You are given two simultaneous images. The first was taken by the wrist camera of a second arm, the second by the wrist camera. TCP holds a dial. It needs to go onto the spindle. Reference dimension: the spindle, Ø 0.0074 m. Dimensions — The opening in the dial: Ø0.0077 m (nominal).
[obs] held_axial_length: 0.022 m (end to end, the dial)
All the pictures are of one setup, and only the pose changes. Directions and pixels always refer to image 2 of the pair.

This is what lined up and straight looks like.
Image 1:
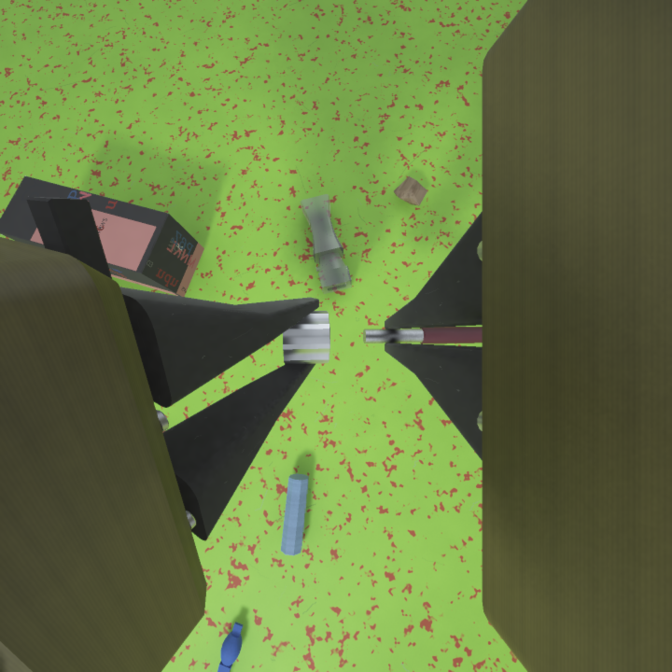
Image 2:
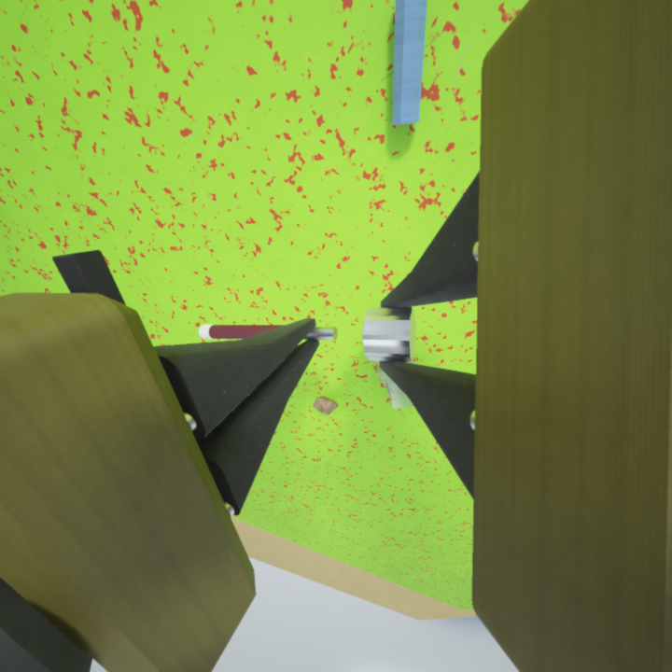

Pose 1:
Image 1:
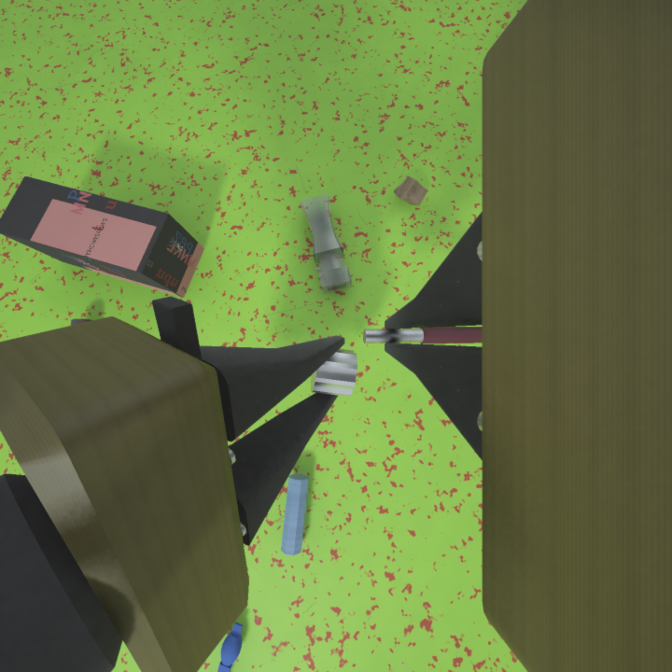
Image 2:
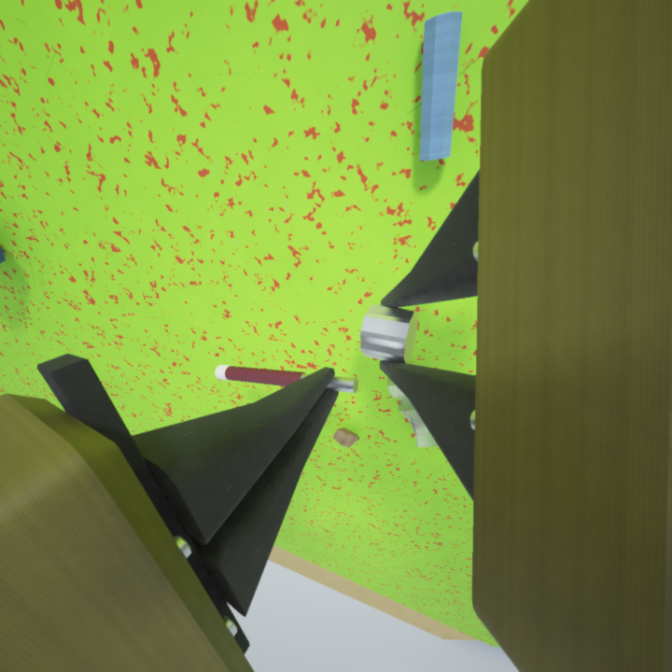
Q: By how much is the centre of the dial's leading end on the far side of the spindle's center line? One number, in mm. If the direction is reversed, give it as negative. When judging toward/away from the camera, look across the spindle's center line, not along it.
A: 5.9

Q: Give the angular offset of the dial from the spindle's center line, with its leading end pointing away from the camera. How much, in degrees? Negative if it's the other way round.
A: -3

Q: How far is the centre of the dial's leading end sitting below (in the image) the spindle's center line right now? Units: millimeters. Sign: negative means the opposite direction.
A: -28.1

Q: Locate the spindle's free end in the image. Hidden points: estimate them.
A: (355, 385)

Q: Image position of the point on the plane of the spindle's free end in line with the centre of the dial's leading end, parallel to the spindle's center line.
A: (362, 330)

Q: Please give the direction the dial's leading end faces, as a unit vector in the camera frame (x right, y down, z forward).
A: [-0.90, -0.18, 0.41]

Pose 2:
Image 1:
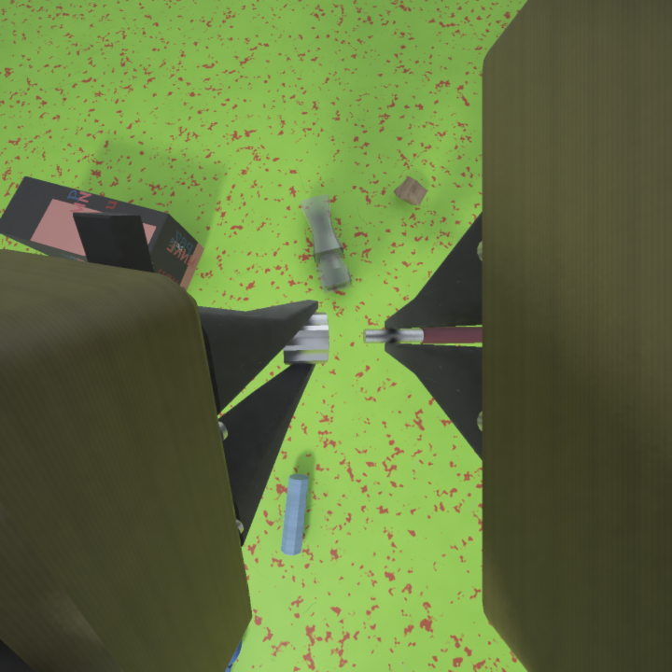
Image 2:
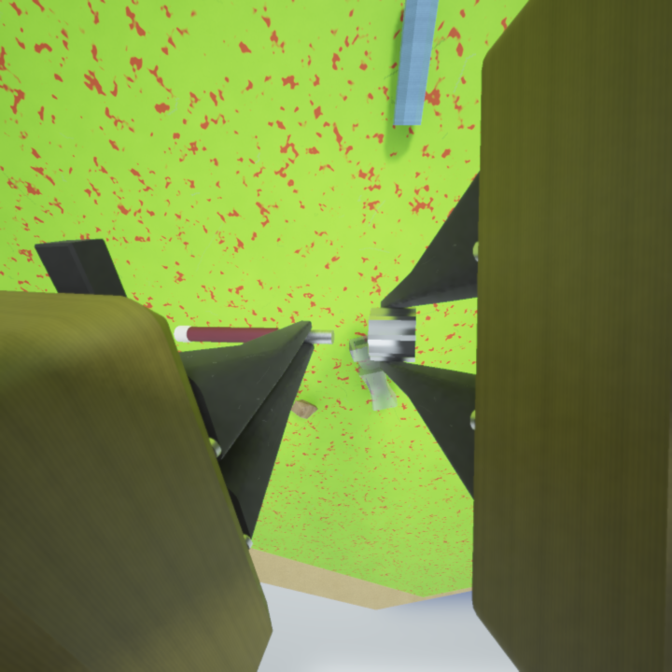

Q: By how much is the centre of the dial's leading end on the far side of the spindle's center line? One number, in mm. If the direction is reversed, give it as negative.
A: 3.1

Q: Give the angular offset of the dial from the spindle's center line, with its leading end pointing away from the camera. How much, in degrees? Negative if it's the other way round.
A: 1

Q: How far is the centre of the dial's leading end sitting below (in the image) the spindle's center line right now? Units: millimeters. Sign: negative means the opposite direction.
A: -2.0

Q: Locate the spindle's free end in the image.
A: (332, 337)

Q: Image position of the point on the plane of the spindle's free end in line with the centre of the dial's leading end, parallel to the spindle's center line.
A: (334, 333)

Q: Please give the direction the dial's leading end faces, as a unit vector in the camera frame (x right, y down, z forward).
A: [-0.97, -0.02, 0.25]
